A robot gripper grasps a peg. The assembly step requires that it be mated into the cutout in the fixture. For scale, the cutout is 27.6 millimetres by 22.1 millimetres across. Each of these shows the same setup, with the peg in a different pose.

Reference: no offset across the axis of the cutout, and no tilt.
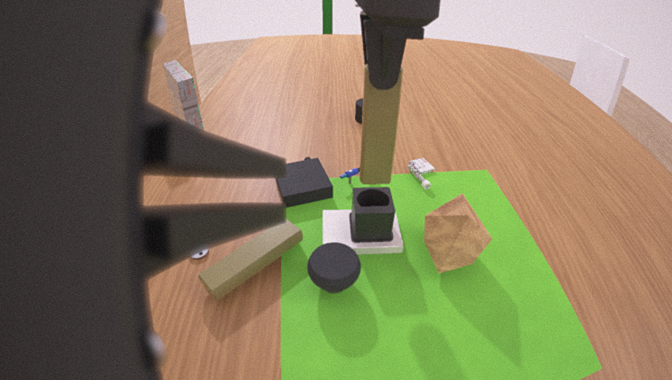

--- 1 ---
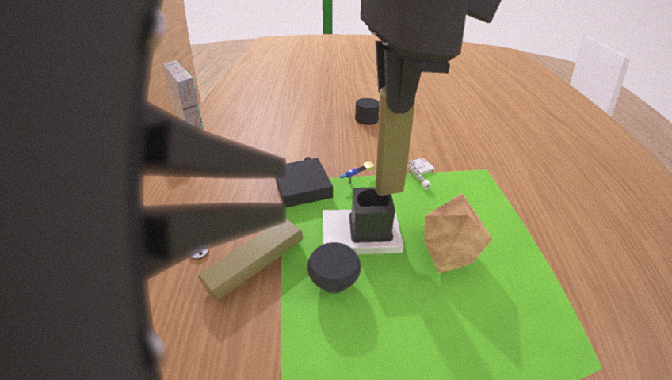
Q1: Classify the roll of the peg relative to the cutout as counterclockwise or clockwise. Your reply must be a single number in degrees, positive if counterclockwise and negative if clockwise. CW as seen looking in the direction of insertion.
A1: 8.3
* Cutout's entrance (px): [373, 199]
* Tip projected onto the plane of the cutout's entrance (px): [389, 190]

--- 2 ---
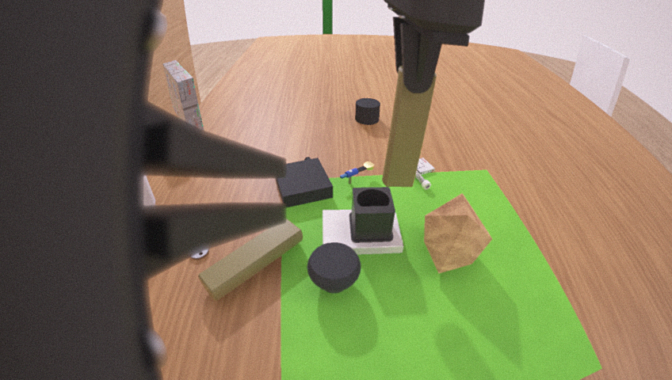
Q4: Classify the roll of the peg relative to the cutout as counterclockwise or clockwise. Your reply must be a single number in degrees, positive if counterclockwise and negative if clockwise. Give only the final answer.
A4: 0.0
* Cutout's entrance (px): [373, 199]
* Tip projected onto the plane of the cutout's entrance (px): [394, 201]
